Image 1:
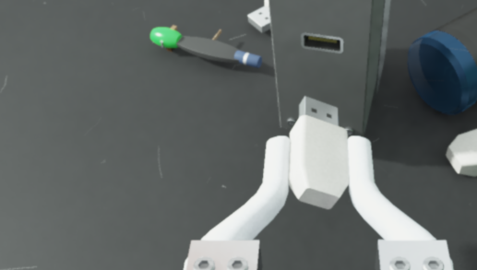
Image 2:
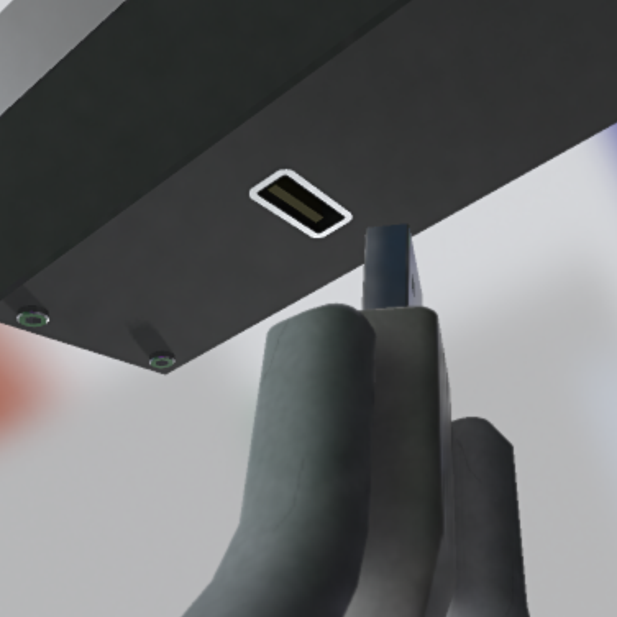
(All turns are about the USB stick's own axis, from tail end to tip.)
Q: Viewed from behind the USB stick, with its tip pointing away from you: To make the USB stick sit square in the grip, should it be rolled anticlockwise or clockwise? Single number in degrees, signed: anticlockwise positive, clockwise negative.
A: 26
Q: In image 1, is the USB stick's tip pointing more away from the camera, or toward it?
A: Away
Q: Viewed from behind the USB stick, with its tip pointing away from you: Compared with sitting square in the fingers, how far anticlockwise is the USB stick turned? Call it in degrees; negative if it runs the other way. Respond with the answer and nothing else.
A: -26
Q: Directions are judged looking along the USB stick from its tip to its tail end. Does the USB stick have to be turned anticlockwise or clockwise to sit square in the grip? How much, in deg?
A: Clockwise, 26°
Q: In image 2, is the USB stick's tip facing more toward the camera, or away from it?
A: Away
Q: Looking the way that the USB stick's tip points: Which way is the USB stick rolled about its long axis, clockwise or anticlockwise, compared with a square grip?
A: Clockwise
